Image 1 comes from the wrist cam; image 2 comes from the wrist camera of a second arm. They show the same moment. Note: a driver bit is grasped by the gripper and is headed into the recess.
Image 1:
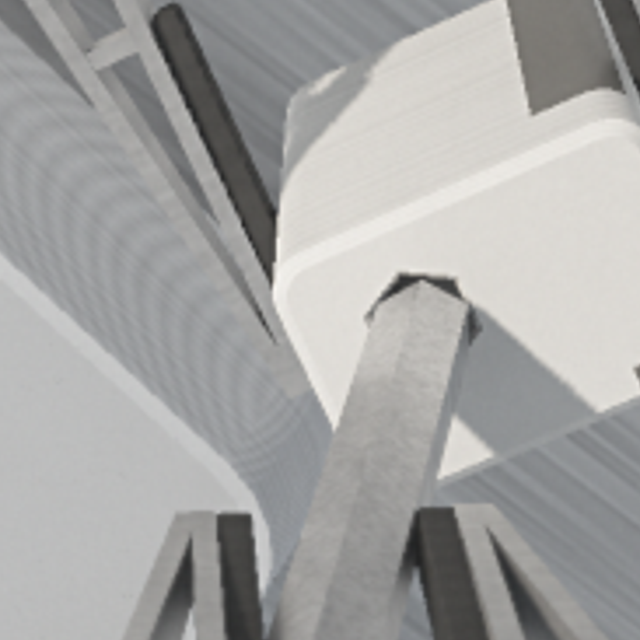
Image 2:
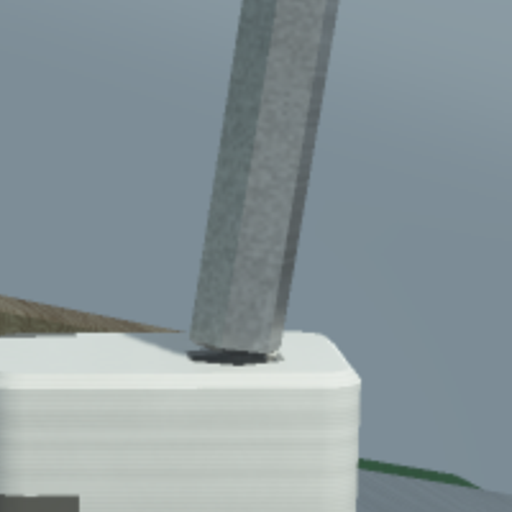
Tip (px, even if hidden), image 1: [424, 326]
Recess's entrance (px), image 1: [422, 323]
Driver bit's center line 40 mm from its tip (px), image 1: [352, 573]
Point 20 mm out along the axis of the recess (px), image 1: [429, 420]
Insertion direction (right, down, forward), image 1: [0.06, -0.41, 0.91]
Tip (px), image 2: [234, 348]
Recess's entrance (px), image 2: [234, 356]
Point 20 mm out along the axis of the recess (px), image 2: [240, 97]
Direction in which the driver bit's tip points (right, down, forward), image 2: [-0.14, 0.95, 0.27]
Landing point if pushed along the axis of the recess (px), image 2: [233, 356]
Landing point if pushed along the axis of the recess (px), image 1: [423, 323]

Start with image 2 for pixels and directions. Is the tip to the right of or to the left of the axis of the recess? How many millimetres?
0 mm

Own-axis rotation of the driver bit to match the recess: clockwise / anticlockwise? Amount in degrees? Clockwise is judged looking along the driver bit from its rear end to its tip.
Anticlockwise, 22°

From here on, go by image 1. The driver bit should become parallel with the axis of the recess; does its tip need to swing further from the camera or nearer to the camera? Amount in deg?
Further, 3°

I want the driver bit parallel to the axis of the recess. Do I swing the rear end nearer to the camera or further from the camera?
Nearer

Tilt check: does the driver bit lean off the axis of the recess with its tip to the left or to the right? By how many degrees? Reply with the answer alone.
Right, 8°
